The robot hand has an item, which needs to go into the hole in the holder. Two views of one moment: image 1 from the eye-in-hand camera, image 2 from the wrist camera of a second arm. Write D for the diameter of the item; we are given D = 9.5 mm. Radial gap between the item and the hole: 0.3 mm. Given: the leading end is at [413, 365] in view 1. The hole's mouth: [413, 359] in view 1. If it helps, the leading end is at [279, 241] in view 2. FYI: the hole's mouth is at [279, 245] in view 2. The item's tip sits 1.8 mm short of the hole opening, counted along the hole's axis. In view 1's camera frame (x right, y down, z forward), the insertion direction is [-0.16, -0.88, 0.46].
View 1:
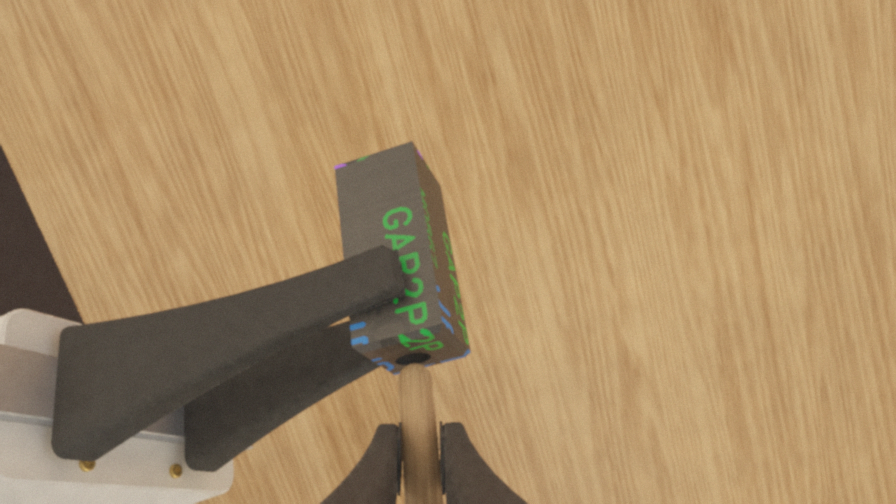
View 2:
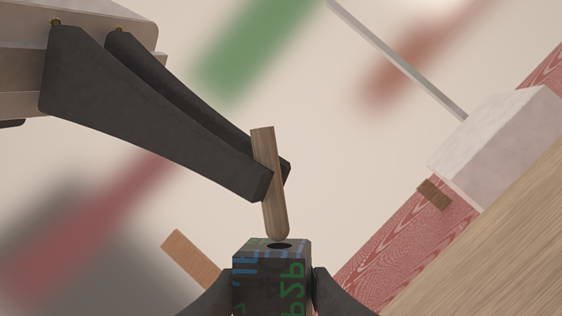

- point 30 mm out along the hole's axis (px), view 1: [428, 469]
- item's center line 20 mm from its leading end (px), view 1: [419, 436]
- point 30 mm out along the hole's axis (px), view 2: [278, 169]
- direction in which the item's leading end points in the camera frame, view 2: [0.15, 0.99, 0.04]
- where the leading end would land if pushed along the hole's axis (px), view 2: [279, 245]
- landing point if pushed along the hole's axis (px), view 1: [413, 359]
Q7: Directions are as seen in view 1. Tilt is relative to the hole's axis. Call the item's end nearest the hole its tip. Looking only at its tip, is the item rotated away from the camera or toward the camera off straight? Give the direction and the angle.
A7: Away from the camera, 7°
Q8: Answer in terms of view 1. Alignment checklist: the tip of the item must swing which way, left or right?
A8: left
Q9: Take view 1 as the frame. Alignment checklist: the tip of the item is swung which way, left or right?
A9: right
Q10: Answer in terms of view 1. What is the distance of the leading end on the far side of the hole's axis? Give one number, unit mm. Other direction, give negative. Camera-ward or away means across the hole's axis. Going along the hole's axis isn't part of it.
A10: 0.0
